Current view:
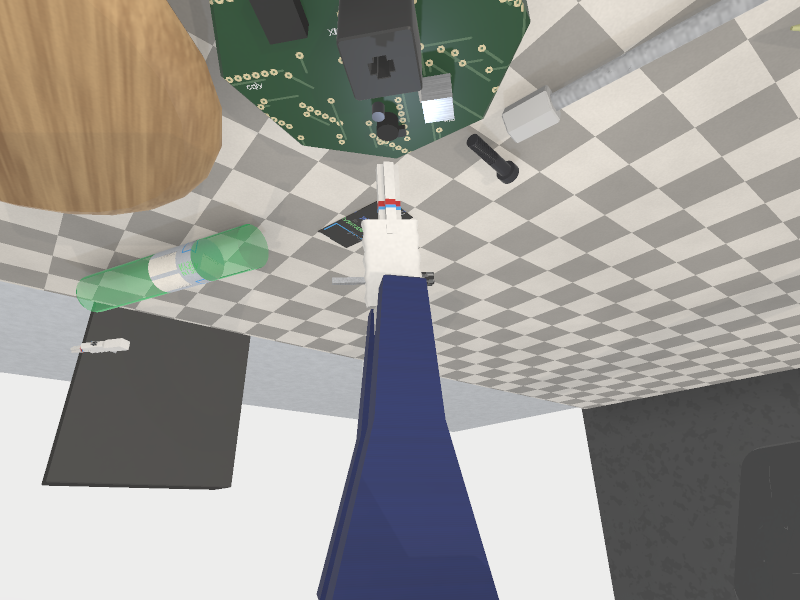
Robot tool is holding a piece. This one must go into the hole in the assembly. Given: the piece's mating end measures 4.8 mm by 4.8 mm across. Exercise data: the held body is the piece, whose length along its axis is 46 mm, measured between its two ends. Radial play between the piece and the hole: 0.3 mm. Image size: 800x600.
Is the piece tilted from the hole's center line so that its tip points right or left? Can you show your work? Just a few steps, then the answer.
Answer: Tip at [386, 166]
20 mm back along its center line: [391, 254]
If it were straight, that would be at [386, 243]
The difference has a component of 4.9 px right
At about 4.79 px/mm, that's 4.9 / 4.79 = 1.0 mm
Its back end leans asin(1.0 / 20) = 3° that way, so its tip points left
Answer: left

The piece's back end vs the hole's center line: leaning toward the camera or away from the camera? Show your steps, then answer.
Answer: If it were straight, the piece would be seen about 49° from end-on
It's seen about 65° from end-on
Its back end leans 65 - 49 = 16° away from the camera, so its tip points toward the camera
Answer: away

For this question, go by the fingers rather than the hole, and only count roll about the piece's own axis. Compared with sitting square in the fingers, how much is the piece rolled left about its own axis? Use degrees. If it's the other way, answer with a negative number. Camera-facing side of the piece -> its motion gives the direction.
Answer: +3

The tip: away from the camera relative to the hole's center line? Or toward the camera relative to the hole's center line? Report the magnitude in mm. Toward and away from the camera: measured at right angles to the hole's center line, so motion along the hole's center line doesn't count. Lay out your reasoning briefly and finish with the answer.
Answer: Tip at [386, 166], hole at [381, 67]
Gap along the axis ≈ 19.3 mm
Pushed straight in, it lands at [386, 102]
Its miss has a component of 34.9 px away from the camera
Scale that way ≈ 3.63 px/mm
Offset = 34.9 / 3.63 = 9.6 mm
Answer: 9.6 mm away

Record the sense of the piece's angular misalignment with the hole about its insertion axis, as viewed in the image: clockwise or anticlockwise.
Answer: clockwise

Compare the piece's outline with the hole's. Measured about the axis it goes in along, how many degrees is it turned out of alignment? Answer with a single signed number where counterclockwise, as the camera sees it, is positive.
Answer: -20 degrees

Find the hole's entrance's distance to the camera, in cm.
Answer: 11.6 cm

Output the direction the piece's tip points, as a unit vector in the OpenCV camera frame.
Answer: [-0.05, -0.99, 0.16]

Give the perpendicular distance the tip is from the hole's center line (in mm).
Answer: 9.7
